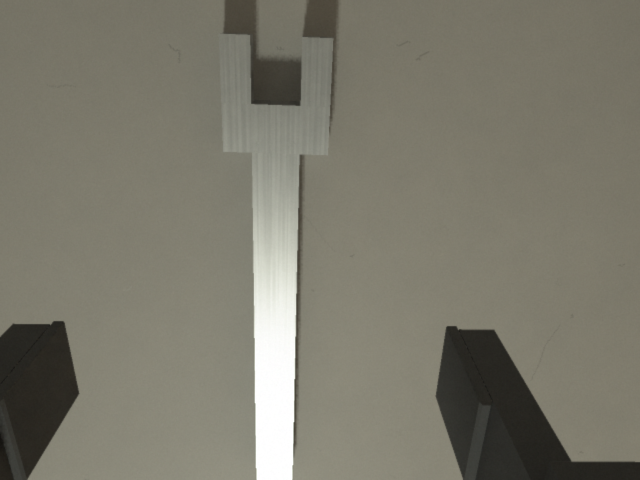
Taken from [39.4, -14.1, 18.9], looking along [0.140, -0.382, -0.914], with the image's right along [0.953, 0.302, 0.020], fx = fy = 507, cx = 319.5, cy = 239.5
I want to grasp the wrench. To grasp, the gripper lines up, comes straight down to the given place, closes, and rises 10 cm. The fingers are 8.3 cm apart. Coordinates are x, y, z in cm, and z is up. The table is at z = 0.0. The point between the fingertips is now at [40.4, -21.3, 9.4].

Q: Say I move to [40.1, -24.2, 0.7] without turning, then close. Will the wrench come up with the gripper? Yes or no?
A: Yes
